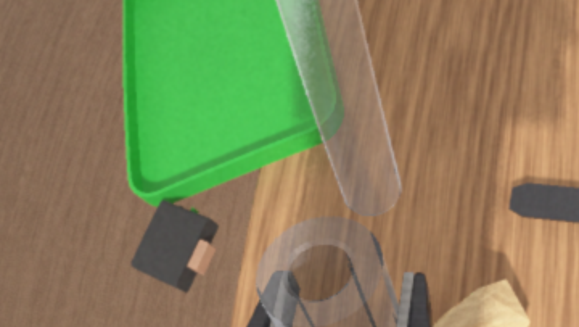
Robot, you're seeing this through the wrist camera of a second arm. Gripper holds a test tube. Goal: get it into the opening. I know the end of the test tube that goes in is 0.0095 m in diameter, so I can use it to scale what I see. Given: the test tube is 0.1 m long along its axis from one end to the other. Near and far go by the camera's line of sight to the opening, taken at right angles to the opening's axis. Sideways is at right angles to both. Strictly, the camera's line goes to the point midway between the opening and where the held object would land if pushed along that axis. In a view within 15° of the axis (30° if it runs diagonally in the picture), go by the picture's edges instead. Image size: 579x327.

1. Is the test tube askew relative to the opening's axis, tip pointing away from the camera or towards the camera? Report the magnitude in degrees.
2° away

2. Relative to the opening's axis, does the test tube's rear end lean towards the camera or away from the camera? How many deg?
2° towards

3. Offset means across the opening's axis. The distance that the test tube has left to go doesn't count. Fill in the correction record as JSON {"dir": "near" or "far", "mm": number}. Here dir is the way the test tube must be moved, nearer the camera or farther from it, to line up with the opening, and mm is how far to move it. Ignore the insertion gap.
{"dir": "near", "mm": 6.1}

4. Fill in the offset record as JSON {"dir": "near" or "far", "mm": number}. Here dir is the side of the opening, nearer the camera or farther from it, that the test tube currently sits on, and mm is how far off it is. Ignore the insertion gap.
{"dir": "far", "mm": 6.1}

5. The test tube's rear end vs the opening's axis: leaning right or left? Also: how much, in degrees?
1° left
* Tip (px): (373, 194)
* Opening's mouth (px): (318, 269)
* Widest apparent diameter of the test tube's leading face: 53 px
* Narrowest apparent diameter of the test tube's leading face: 41 px
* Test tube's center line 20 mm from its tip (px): (347, 107)
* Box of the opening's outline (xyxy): [286, 241, 350, 297]
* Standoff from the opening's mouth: 5.3 mm
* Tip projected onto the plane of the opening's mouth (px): (379, 214)
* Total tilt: 3°
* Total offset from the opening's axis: 13.8 mm
